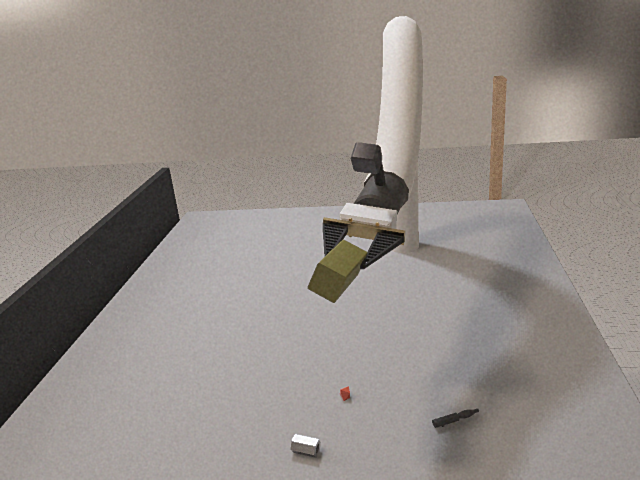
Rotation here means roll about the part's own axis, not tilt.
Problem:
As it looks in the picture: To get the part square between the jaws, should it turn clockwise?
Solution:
No
